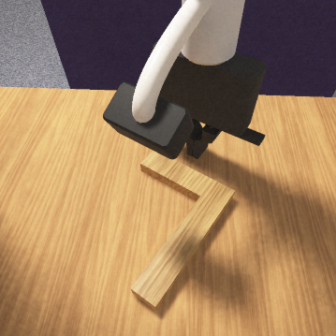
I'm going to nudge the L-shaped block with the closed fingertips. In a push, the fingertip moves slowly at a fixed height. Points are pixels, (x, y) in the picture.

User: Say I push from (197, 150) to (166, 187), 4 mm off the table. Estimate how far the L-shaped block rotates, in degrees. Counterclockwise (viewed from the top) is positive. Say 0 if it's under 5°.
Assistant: 15
